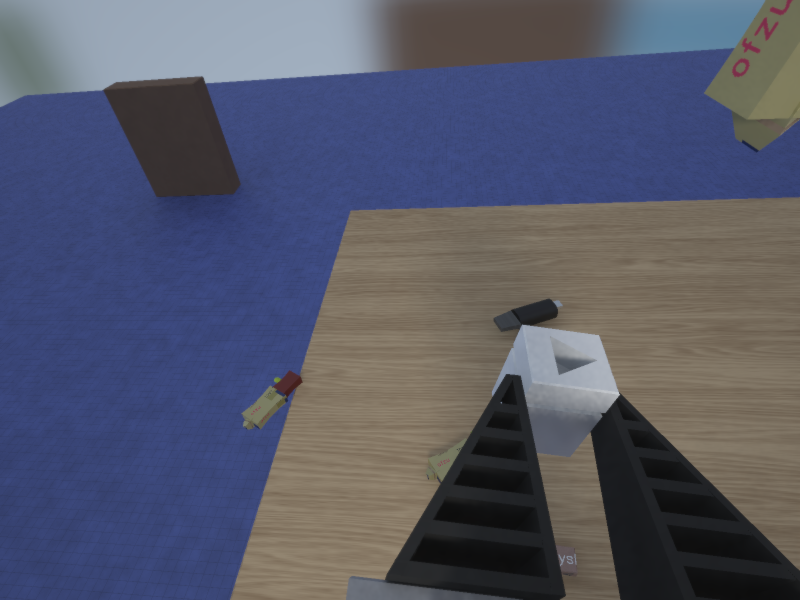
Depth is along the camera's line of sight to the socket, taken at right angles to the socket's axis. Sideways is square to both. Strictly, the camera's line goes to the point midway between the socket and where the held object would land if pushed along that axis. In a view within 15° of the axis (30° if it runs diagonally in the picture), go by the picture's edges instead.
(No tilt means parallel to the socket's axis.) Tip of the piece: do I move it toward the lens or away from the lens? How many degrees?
Toward the lens, 4°

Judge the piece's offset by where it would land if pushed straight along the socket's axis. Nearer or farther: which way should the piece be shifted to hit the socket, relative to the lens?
Nearer

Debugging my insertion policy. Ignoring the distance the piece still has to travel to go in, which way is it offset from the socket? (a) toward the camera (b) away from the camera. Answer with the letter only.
b

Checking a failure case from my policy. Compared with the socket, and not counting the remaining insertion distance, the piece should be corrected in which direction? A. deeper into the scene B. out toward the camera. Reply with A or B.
B

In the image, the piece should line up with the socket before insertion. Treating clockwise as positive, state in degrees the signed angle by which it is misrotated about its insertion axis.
-16°

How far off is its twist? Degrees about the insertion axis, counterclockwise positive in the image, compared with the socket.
+16

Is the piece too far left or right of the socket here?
right

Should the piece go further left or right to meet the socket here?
left

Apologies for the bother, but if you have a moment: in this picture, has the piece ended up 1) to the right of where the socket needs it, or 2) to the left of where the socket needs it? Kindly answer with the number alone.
1
